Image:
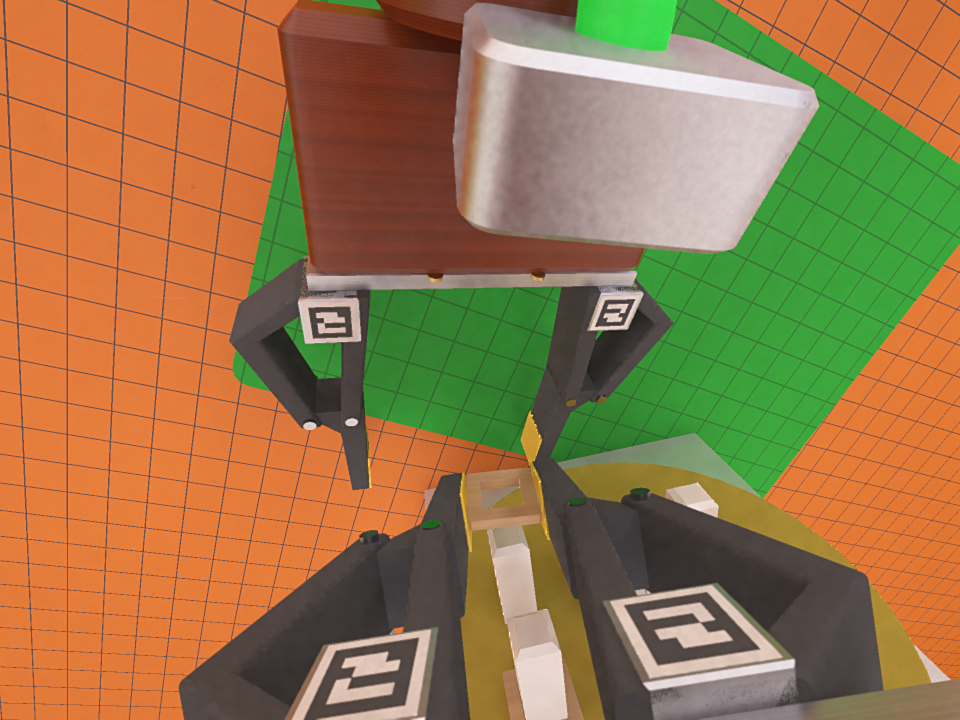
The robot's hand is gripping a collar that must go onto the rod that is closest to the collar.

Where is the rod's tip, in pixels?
(506, 535)
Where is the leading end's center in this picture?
(502, 501)
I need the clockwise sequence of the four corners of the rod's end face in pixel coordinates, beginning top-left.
(492, 529), (516, 523), (522, 543), (496, 548)
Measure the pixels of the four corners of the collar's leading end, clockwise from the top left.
(467, 482), (530, 476), (542, 523), (470, 531)
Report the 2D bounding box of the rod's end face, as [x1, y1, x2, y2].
[492, 523, 522, 548]
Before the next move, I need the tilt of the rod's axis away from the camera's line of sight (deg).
42°
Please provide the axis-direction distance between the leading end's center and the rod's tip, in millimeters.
22.0 mm
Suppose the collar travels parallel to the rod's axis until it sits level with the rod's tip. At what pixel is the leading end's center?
(509, 547)
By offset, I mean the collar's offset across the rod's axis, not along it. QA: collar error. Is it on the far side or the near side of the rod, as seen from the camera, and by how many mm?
Near side, 5.3 mm
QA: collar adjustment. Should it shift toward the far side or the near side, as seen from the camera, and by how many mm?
Far side, 5.3 mm
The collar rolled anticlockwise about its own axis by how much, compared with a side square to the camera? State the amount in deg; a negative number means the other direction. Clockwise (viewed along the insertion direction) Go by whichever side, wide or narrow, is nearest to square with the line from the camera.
3
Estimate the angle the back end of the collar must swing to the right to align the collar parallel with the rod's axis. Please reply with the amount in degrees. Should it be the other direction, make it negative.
-4
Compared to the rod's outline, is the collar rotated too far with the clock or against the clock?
with
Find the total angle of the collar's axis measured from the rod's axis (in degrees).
4°
